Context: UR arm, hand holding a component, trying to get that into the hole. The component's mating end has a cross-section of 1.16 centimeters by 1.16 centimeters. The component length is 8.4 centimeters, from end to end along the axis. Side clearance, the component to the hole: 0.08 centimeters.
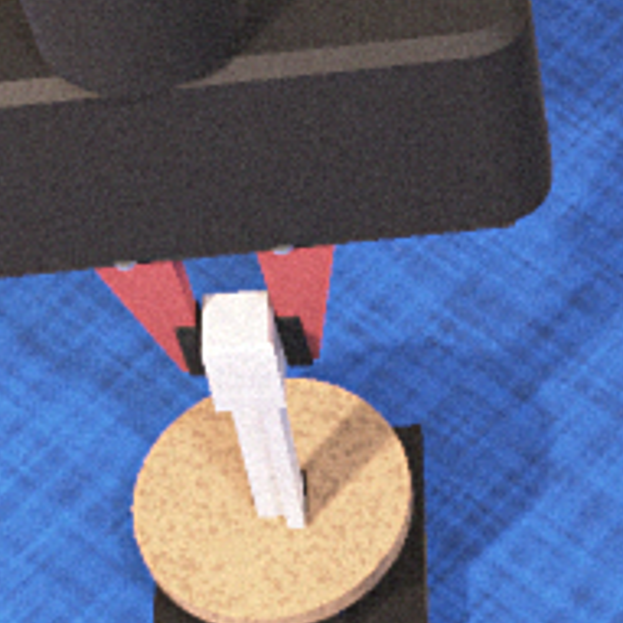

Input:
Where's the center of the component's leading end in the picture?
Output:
(281, 510)
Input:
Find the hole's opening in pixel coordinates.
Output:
(280, 491)
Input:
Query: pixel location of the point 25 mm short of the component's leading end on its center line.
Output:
(269, 458)
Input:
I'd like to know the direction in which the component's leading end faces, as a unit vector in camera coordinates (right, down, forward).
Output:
[0.07, 0.55, 0.83]
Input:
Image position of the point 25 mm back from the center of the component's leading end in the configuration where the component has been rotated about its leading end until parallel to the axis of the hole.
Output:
(264, 459)
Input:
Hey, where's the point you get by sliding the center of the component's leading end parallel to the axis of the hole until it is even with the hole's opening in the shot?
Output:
(281, 511)
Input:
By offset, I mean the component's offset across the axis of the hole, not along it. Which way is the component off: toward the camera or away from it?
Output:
Toward the camera, 6 mm.
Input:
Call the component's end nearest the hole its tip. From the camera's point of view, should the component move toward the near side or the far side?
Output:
Toward the far side.
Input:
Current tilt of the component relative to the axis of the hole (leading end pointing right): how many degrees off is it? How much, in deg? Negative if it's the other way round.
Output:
-3
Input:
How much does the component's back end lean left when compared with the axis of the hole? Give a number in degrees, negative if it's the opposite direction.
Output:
-3
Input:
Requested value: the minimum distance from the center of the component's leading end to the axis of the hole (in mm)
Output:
6
